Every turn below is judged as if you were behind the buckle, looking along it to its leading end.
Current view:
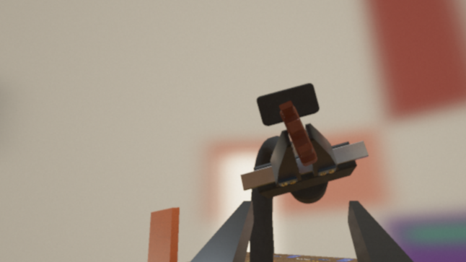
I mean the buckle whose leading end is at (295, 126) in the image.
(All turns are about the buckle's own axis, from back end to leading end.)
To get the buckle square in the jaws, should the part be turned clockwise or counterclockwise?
counterclockwise
